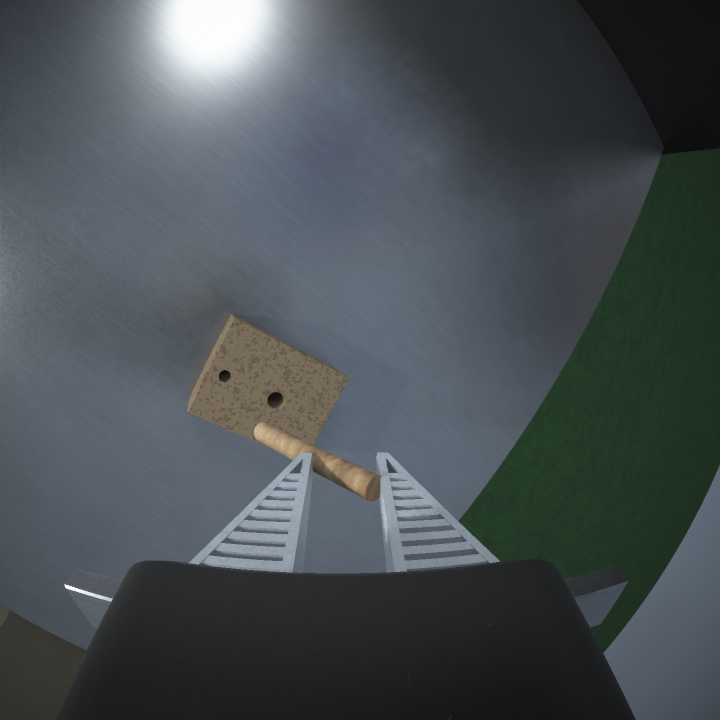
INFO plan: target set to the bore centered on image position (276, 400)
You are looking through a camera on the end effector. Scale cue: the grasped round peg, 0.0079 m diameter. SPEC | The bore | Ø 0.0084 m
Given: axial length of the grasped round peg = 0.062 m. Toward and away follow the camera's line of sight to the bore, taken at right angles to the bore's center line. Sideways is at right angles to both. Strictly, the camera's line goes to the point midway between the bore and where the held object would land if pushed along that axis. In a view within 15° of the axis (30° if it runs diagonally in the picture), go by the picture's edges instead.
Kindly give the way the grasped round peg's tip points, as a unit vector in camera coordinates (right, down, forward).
[-0.69, -0.12, 0.71]

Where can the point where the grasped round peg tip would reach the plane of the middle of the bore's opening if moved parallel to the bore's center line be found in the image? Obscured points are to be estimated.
(251, 403)

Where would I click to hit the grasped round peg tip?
(262, 431)

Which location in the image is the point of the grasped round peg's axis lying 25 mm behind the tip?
(298, 450)

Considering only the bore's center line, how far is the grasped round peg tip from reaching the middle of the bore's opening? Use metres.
0.038 m

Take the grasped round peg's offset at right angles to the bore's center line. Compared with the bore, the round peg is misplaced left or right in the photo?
Left

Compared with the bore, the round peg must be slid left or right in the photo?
Right

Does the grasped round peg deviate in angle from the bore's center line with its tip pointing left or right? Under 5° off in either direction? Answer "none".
left

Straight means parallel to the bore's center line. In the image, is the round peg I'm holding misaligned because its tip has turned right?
No
